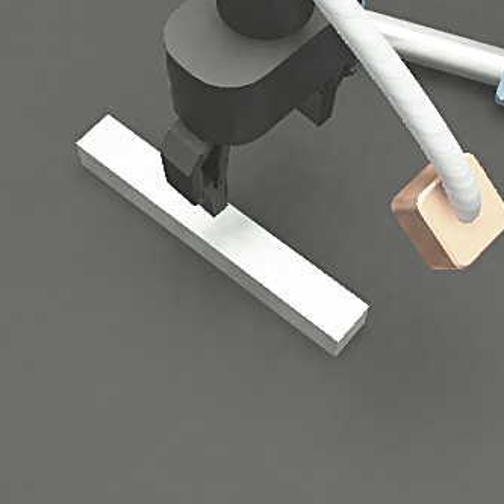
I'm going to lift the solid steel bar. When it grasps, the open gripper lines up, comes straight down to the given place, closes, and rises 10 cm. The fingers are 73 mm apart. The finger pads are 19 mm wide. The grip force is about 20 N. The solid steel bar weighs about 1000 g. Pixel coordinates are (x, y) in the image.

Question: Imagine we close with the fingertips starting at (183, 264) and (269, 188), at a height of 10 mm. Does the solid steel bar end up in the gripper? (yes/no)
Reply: yes
